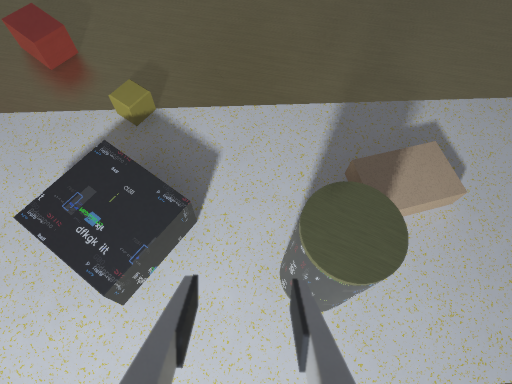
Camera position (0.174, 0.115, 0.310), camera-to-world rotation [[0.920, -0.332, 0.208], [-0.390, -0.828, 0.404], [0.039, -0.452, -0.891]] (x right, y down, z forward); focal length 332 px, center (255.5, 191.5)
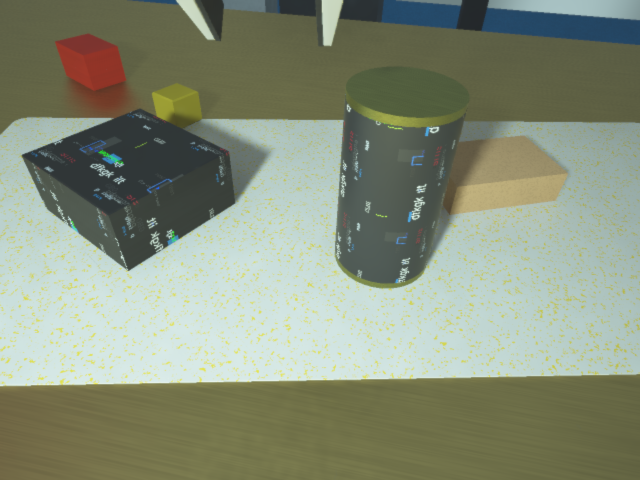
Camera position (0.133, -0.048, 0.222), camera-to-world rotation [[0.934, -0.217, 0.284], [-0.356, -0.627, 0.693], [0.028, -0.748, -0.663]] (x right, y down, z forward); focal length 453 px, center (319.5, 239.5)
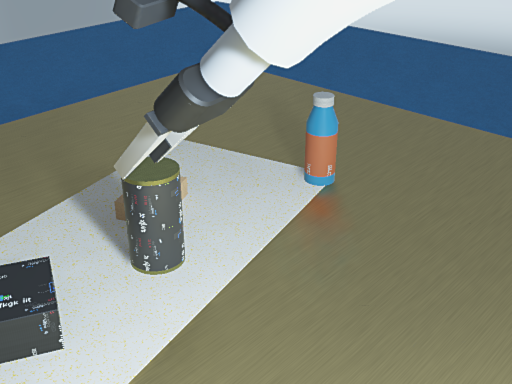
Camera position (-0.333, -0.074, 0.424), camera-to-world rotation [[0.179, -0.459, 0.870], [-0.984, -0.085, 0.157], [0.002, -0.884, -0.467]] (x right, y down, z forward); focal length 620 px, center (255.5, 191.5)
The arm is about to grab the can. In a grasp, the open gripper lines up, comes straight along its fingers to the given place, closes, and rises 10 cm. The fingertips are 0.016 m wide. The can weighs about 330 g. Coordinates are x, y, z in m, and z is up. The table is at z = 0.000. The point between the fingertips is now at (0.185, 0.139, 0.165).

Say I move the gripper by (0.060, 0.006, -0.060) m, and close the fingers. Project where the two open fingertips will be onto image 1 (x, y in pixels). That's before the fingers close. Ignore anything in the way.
(298, 261) and (359, 263)

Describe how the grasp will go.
A finger hits the can on the way in.

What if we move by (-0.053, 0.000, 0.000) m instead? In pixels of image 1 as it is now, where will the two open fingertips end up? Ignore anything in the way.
(67, 343) and (168, 347)

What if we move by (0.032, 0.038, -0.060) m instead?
(236, 232) and (296, 235)

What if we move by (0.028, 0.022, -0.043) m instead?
(240, 248) and (307, 251)

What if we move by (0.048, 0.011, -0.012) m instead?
(286, 235) and (364, 238)

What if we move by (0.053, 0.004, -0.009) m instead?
(302, 241) and (382, 245)

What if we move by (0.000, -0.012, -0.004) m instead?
(208, 318) and (301, 322)

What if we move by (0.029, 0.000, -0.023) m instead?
(259, 275) and (336, 278)
